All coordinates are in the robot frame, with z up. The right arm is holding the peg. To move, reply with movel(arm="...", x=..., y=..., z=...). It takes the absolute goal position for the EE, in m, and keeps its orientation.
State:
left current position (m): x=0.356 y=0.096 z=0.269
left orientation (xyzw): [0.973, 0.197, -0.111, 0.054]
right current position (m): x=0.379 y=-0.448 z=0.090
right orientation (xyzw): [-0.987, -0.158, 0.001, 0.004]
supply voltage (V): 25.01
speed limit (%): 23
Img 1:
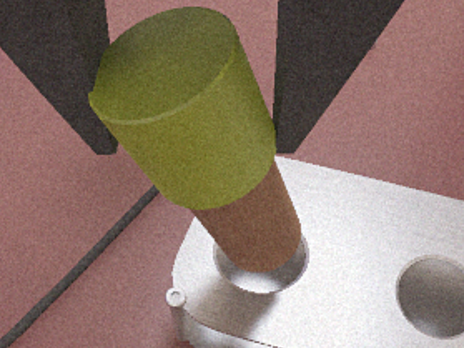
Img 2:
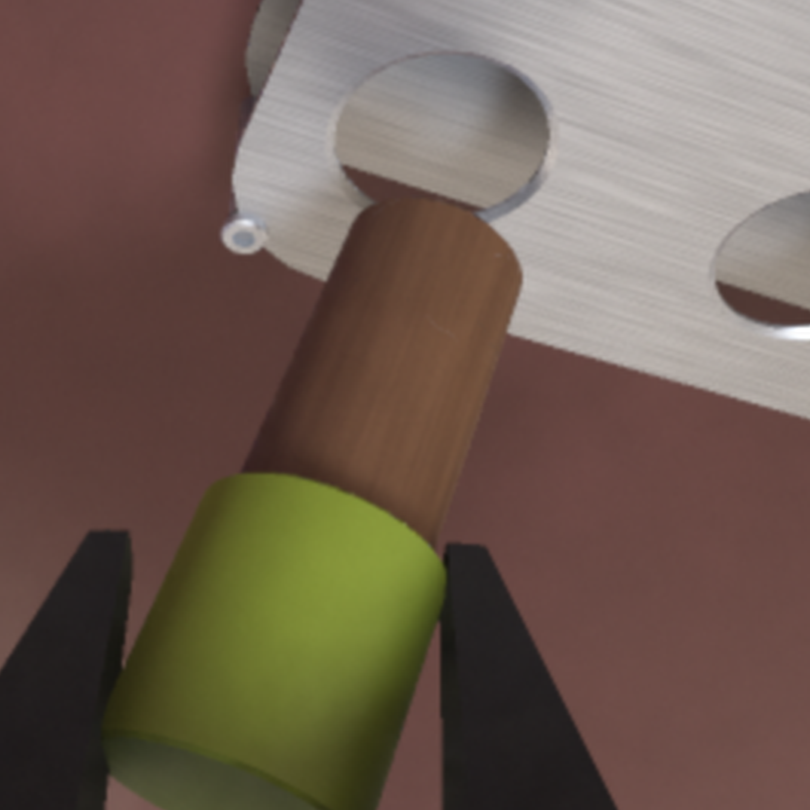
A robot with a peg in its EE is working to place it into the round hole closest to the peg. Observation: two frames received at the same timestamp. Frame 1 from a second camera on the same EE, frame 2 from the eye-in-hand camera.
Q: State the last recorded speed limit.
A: 23%
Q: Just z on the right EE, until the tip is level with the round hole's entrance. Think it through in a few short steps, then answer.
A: Now at x=0.379 y=-0.448 z=0.090
Move by x=0.000 y=0.000 z=-0.015
x: 0.379 + 0.000 = 0.379
y: -0.448 + 0.000 = -0.448
z: 0.090 - 0.015 = 0.075
Final answer: movel(arm="right", x=0.379, y=-0.448, z=0.075)
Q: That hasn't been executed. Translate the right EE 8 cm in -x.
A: movel(arm="right", x=0.299, y=-0.448, z=0.090)
